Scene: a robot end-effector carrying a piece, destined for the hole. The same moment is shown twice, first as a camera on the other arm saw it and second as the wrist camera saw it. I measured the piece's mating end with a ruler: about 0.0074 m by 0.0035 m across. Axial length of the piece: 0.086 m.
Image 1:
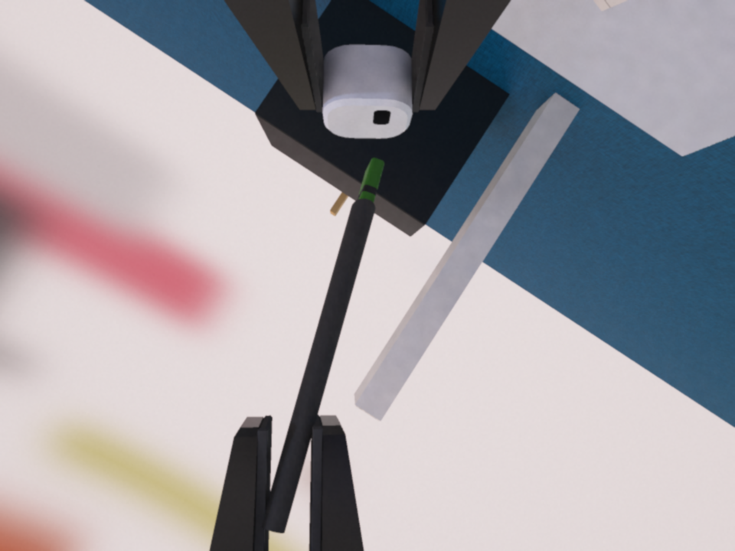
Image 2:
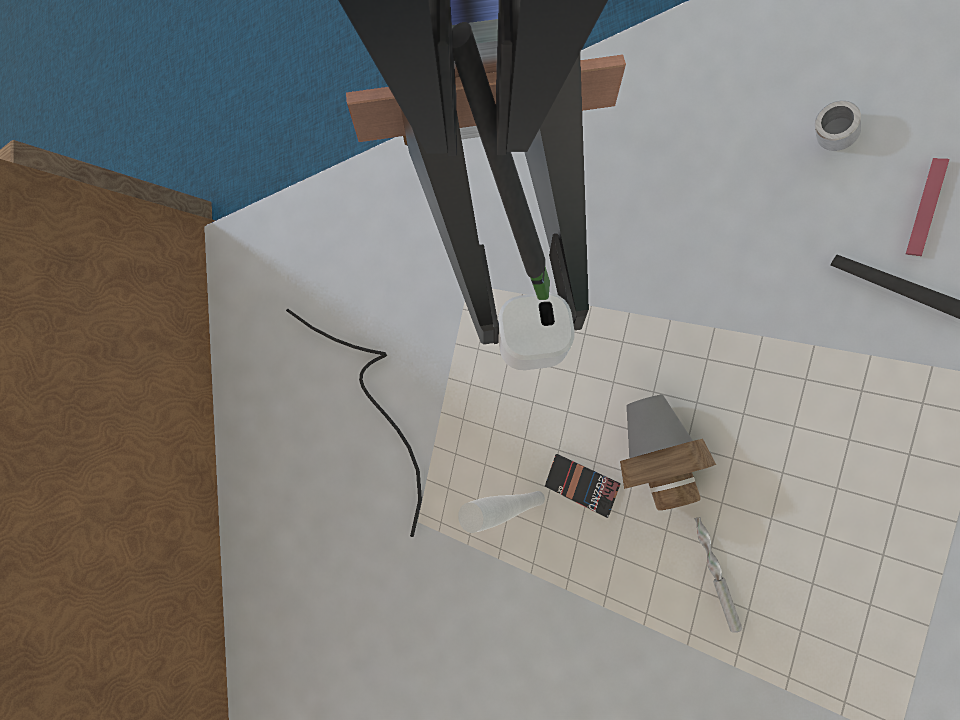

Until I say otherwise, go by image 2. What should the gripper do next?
Tilt the piece's back end 19° right and 10° closer to the camera, pivoting on its tip. Turn it 12° counterclockwise, as seen from its back end. Move the piece 2.9 mm right and 1.8 mm closer to the camera. Then slide it straight in.

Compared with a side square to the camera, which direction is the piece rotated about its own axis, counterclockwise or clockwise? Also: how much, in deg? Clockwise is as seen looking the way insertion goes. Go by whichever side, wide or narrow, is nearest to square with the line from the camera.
clockwise, 19°

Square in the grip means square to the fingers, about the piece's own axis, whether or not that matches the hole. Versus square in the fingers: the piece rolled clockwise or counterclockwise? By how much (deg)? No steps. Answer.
clockwise, 8°
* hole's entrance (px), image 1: (381, 117)
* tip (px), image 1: (375, 166)
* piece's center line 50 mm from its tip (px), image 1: (323, 348)
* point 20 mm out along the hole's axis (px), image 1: (381, 188)
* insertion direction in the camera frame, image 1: [0.00, -0.99, 0.13]
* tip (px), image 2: (544, 290)
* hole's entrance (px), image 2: (546, 313)
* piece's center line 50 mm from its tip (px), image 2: (504, 172)
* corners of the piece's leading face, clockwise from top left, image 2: (539, 280), (550, 280), (548, 300), (537, 300)
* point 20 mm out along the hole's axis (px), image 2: (553, 292)
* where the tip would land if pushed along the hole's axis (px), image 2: (539, 306)
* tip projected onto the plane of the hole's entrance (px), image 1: (375, 112)

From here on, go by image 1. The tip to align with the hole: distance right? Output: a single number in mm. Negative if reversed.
1.8

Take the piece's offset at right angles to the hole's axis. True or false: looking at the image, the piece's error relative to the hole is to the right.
False
